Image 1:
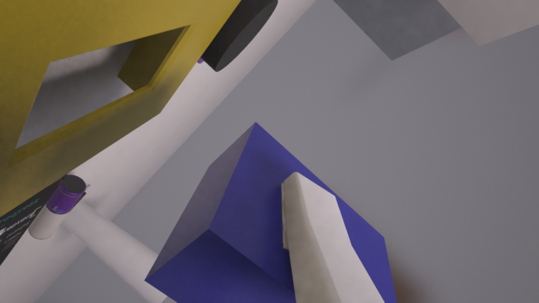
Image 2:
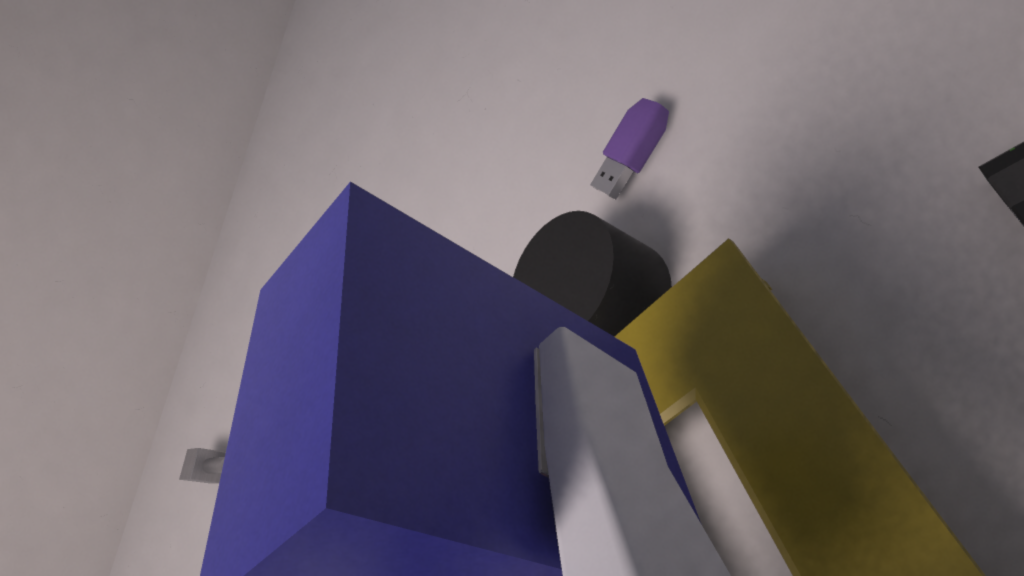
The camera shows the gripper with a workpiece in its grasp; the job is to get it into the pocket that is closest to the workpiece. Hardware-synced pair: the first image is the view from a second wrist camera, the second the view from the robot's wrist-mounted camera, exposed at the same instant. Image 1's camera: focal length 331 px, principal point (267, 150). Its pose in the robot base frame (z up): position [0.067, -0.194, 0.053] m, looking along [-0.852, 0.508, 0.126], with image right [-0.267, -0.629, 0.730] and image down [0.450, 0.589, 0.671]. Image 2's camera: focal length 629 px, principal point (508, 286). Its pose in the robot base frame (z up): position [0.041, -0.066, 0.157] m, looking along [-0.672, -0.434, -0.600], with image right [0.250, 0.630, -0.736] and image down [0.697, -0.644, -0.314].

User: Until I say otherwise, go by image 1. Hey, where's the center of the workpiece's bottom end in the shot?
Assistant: (209, 188)
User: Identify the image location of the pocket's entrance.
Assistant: (120, 82)
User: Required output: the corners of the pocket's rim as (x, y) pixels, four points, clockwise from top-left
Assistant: (55, 67), (194, 27), (152, 89), (16, 160)
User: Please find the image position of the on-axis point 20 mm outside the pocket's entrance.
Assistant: (178, 133)
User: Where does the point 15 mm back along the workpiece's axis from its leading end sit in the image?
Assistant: (247, 218)
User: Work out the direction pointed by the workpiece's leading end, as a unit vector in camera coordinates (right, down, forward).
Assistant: [-0.73, -0.64, -0.24]
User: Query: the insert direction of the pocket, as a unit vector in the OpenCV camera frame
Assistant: [-0.73, -0.67, -0.13]
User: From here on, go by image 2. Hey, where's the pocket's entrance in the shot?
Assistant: (698, 530)
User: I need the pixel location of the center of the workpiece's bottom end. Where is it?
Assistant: (620, 494)
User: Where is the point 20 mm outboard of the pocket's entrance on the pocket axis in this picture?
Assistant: (644, 522)
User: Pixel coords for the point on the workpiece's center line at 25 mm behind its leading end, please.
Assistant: (523, 457)
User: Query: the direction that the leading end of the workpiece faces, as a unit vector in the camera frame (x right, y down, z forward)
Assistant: [0.73, 0.42, 0.54]
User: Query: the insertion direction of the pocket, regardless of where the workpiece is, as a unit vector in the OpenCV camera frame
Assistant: [0.74, 0.31, 0.60]
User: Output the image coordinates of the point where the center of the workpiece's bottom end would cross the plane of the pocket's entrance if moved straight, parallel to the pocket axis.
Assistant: (724, 513)
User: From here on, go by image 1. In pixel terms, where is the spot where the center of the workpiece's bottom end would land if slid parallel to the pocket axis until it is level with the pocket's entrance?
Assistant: (109, 101)
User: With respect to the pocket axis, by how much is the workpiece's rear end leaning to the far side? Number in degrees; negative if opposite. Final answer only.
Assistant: 7
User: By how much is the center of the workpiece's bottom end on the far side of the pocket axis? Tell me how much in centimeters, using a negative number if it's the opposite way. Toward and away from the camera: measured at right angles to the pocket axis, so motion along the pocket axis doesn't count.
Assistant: 0.5
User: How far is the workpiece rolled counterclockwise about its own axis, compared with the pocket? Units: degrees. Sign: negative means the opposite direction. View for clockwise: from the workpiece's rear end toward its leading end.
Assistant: -2
